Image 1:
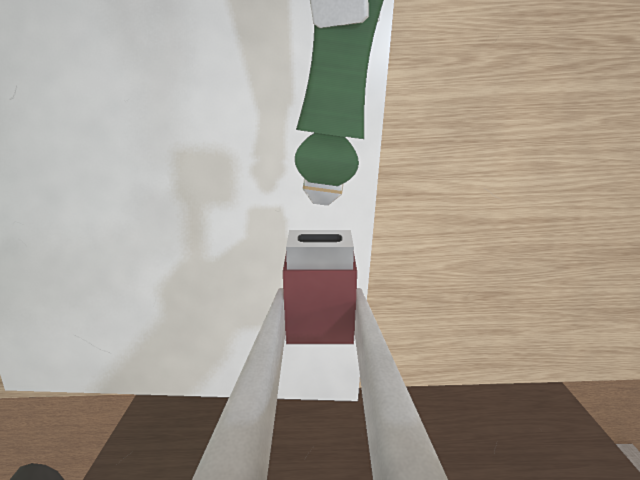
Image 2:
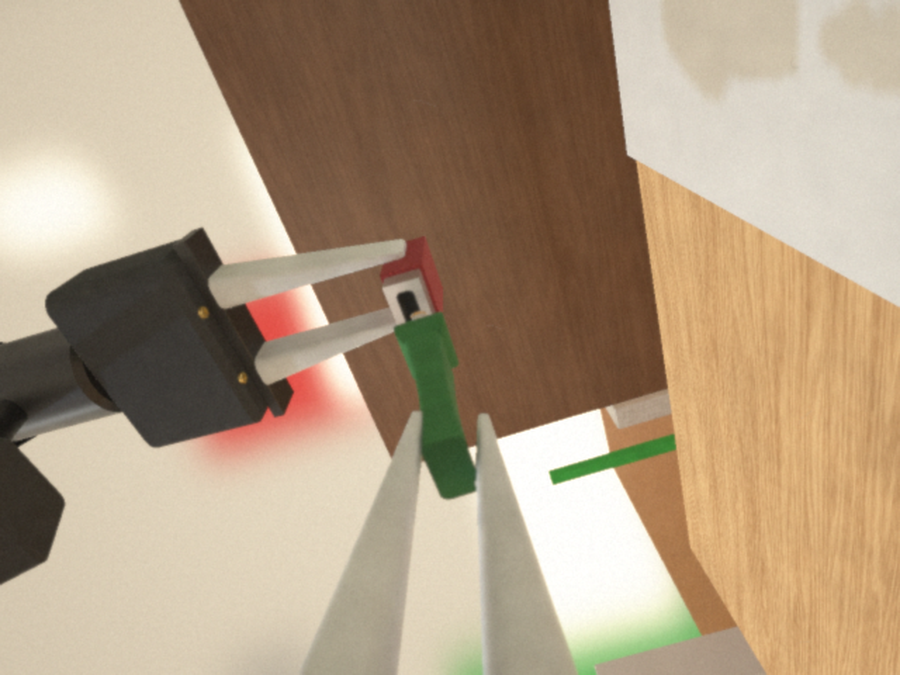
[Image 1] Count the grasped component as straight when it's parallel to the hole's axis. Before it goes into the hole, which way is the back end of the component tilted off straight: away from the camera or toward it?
The back end is tilted 7° away from the camera.
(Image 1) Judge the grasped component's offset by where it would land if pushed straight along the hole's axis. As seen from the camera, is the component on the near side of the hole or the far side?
far
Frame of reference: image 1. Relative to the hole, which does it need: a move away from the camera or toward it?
toward
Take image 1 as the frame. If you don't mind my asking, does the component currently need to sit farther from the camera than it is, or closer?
closer
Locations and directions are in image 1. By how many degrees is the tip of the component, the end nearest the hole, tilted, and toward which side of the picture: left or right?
8° to the left
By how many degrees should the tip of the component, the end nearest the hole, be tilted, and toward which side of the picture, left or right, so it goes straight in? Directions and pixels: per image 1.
8° to the right
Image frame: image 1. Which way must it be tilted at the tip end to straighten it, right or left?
right
